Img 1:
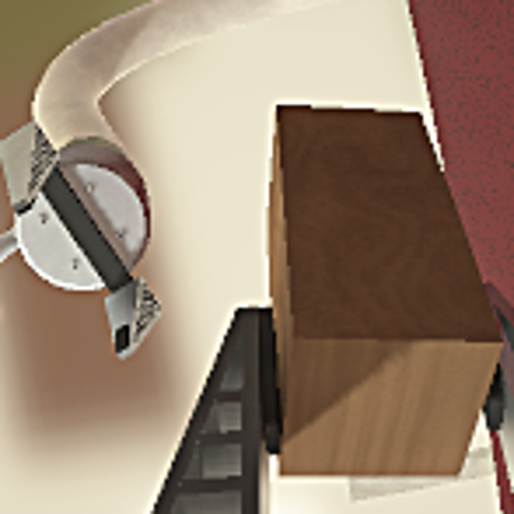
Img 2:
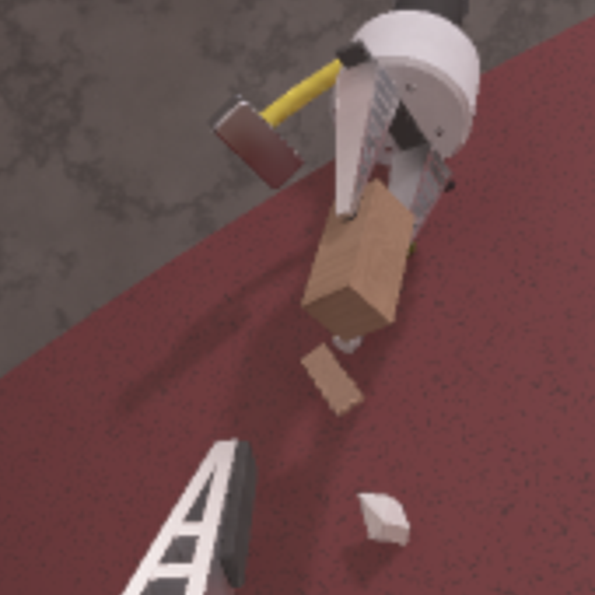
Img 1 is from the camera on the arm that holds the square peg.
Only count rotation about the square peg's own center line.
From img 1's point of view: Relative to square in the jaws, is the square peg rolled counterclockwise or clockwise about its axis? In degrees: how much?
clockwise, 10°

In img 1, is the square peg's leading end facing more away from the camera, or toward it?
away
